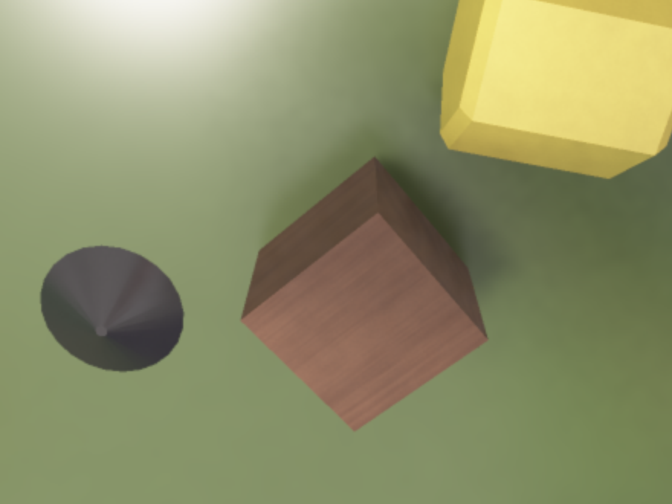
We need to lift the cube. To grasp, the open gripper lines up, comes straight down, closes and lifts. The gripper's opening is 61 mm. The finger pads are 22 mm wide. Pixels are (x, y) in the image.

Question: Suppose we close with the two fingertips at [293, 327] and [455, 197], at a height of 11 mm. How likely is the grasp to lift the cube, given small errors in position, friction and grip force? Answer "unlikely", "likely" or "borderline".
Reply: likely
